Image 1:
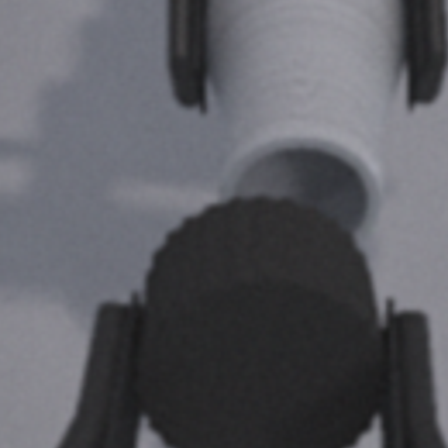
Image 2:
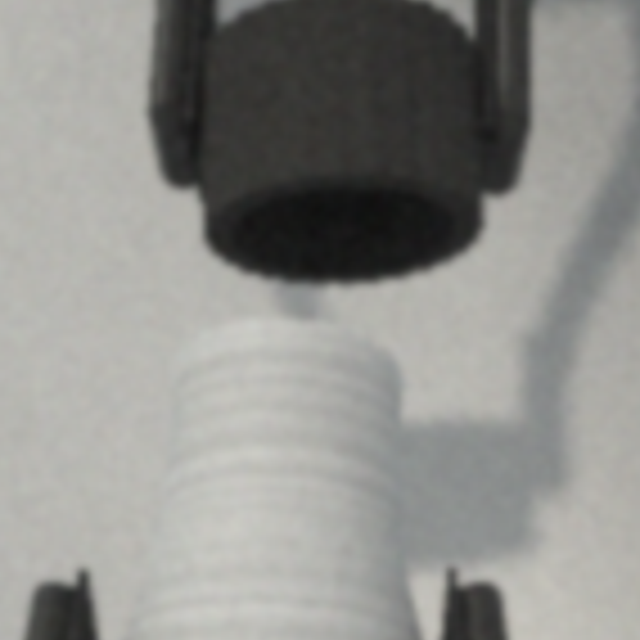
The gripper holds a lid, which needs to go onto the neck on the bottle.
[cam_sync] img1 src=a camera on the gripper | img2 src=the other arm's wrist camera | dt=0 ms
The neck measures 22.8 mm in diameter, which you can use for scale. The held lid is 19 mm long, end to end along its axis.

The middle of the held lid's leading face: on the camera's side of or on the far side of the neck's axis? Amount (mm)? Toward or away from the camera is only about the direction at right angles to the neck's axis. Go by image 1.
far side, 1.9 mm

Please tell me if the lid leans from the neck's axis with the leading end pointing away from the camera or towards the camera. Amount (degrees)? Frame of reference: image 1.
away, 10 degrees

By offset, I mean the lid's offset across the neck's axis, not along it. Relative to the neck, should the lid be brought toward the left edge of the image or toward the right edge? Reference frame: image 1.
It should be brought toward the right edge.

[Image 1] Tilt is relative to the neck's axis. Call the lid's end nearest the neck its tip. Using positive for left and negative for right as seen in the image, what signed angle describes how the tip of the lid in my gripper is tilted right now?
4°

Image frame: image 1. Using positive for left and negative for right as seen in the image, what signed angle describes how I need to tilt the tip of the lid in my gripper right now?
-4°
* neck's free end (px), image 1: (301, 203)
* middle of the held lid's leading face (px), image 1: (258, 295)
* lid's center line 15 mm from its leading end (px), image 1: (261, 367)
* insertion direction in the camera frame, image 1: [0.03, -0.72, 0.69]
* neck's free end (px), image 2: (287, 372)
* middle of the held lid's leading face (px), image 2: (344, 235)
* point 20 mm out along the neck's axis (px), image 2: (295, 197)
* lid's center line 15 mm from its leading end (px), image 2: (338, 97)
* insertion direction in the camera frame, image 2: [-0.04, 0.96, -0.28]
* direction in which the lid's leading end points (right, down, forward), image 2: [0.03, 0.99, -0.11]
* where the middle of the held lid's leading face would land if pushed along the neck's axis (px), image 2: (339, 382)
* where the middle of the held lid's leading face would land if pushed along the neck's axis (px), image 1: (263, 212)

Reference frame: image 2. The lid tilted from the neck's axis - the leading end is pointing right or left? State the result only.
right

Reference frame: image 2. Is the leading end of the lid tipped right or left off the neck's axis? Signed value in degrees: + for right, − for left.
4

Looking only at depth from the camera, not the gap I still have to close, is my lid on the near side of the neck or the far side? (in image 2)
It's on the far side.

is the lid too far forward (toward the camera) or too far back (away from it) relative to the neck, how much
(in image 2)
too far back, 1.6 mm
